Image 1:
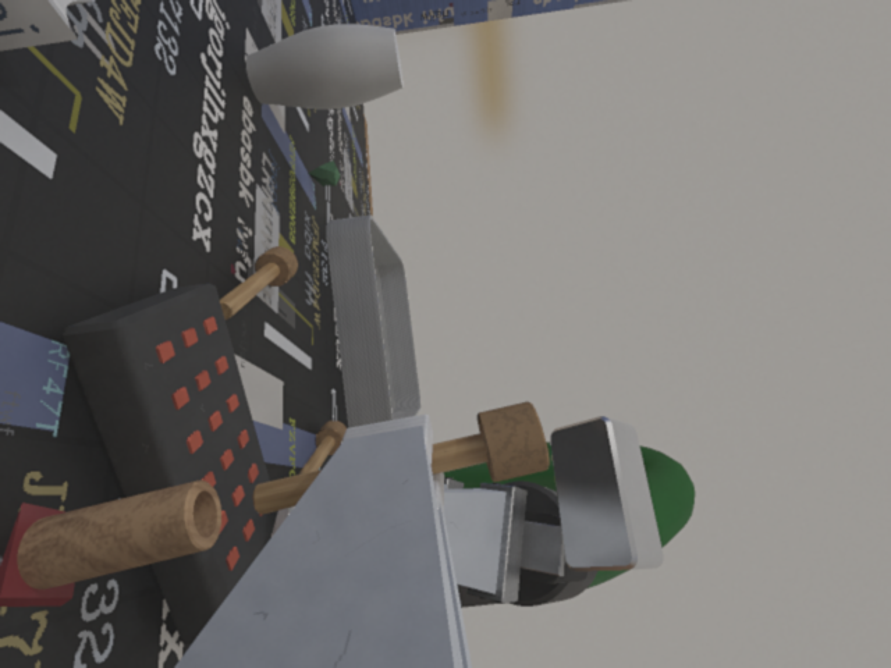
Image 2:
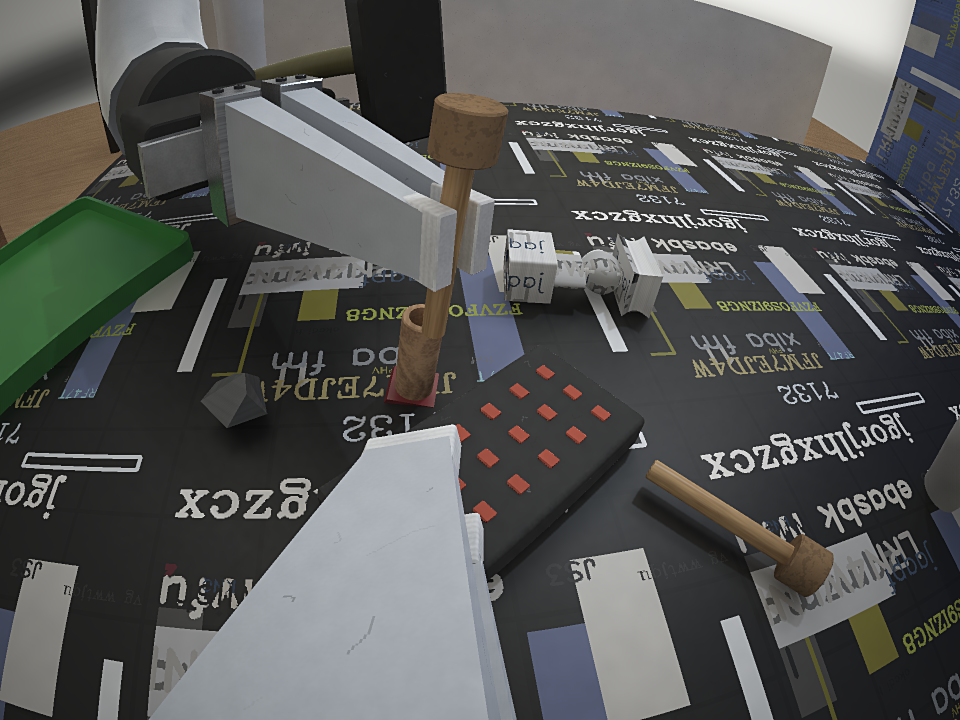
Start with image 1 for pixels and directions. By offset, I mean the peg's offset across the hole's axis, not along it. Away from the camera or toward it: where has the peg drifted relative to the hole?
Away from it
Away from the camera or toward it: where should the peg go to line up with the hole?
Toward it
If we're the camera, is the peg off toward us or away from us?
away from us
